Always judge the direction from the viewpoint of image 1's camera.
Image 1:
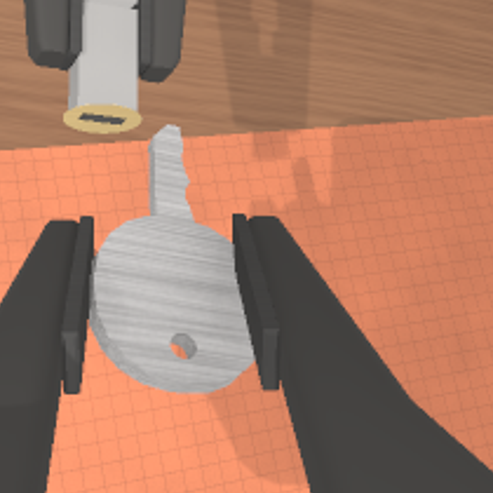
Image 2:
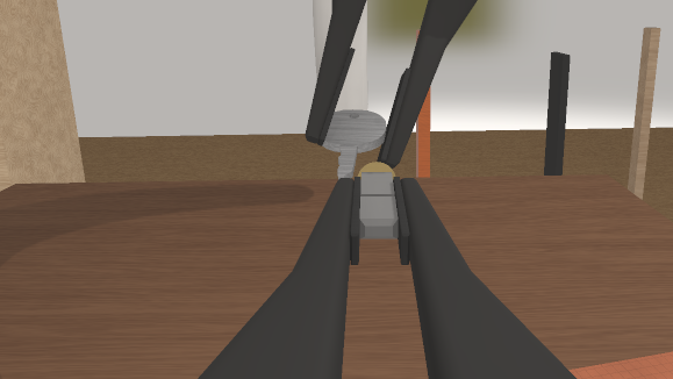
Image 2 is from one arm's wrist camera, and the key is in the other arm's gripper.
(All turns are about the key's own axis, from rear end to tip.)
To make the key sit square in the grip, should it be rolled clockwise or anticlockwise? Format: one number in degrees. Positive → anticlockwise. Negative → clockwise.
+20

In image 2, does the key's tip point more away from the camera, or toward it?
Toward
